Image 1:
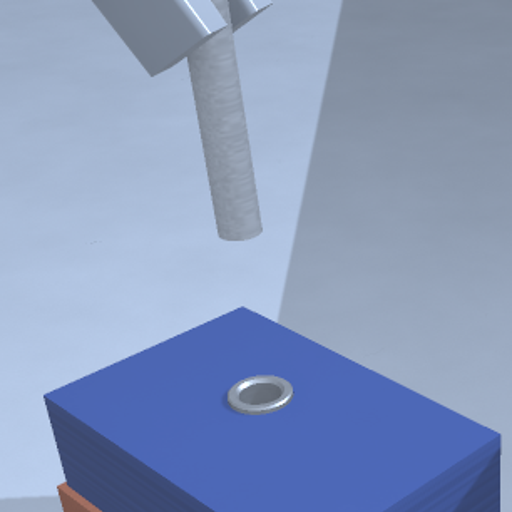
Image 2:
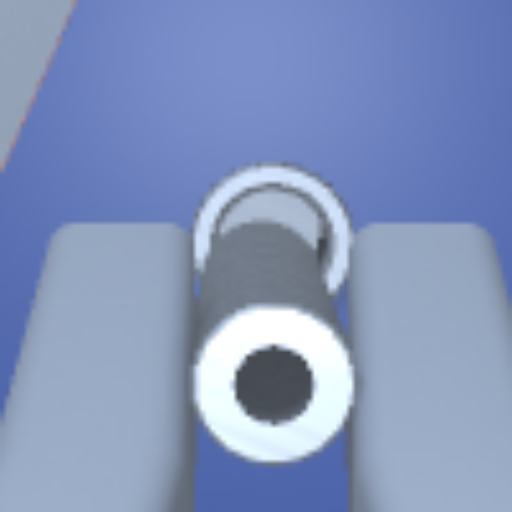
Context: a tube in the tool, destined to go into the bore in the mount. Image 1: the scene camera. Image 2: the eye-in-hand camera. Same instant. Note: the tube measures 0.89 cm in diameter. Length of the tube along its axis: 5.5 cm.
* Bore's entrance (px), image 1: [259, 391]
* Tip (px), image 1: [240, 232]
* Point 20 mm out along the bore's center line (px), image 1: [248, 311]
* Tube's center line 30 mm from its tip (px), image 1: [216, 84]
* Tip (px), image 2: [261, 280]
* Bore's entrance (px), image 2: [272, 245]
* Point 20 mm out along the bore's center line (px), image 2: [274, 261]
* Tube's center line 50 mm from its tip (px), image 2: [272, 373]
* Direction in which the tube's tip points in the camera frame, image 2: [-0.01, -0.13, 0.99]
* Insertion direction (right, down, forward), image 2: [0.00, -0.11, 0.99]
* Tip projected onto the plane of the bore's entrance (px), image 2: [258, 246]
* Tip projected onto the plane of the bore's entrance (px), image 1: [262, 388]

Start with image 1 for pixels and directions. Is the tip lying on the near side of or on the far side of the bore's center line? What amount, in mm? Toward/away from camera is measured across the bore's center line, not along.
Far side, 1 mm

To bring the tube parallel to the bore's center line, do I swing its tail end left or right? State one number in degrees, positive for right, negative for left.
1

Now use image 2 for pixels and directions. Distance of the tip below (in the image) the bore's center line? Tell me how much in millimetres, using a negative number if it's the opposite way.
0

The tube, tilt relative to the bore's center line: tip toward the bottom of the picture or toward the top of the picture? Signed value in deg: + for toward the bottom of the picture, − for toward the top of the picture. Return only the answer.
-1

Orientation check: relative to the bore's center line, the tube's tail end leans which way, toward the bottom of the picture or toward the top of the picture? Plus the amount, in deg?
Down, 1 degree
